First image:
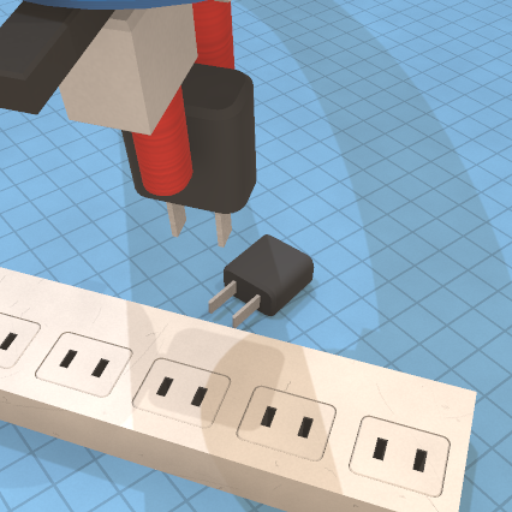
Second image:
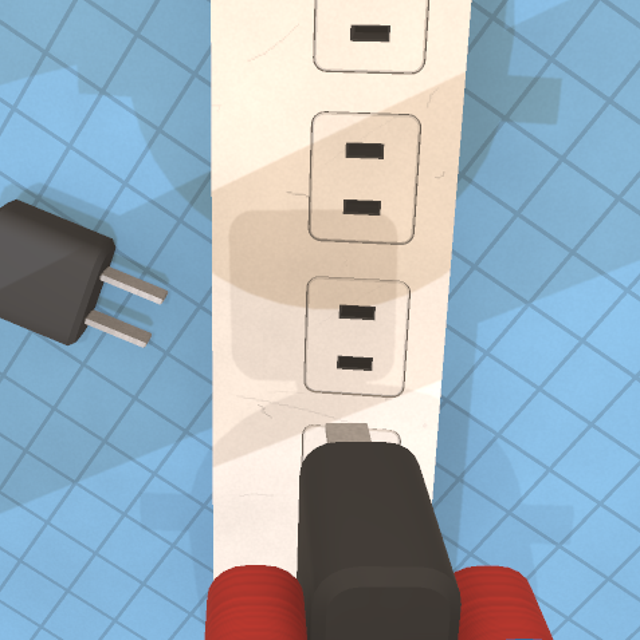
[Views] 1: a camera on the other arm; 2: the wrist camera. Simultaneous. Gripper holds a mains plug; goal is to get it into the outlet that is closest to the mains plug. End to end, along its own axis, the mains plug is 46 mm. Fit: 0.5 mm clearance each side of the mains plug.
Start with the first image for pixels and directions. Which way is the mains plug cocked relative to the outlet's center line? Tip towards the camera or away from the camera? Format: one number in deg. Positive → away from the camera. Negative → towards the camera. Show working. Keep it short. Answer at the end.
If it were straight, the mains plug would be seen about 50° from end-on
It's seen about 43° from end-on
Its tail end leans 50 - 43 = 7° towards the camera, so its tip points away from the camera
=> 7
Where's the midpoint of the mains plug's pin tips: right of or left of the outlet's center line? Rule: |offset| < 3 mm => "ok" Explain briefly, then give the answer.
Tip at (202, 233), outlet at (182, 391)
Gap along the axis ≈ 72.8 mm
Pushed straight in, it lands at (209, 399)
Its miss has a component of 26.5 px right
Scale that way ≈ 2.93 px/mm
Offset = 26.5 / 2.93 = 9.0 mm
=> Right
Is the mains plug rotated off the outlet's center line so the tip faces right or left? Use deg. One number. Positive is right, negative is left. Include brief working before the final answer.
Tip at (202, 233)
30 mm back along its center line: (189, 142)
If it were straight, that would be at (198, 131)
The difference has a component of 9.0 px left
At about 4.44 px/mm, that's 9.0 / 4.44 = 2.0 mm
Its tail end leans asin(2.0 / 30) = 4° that way, so its tip points right
=> 4
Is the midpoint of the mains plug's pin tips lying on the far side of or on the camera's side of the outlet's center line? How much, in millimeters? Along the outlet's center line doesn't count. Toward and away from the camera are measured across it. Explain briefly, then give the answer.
The first image: tip at (202, 233), outlet at (182, 391)
The second image: tip at (344, 462), outlet at (355, 338)
Let g be the gap along the axis, d the offset away from the first image's camera, and s the offset to the right in the first image
s ≈ 9.1 mm
In the first image it looks 40.2 mm out along the axis: 0.6 g + 0.8 d - 0.03 s = 40.2
In the second image it looks -0.3 mm across the axis (right is positive): -0.9 d - 0.44 s = -0.3
Solving: g = 72.9 mm, d = -4.1 mm
=> 4.1 mm to the camera's side
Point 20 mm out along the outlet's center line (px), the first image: (178, 354)
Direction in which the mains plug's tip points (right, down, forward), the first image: [0.07, 0.55, 0.83]
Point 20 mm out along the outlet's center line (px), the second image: (353, 375)
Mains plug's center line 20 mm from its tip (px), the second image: (358, 540)
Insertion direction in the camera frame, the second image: [0.13, -0.31, 0.94]
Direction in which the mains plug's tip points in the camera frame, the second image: [-0.01, -0.32, 0.95]
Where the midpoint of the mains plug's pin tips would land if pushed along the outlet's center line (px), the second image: (357, 297)
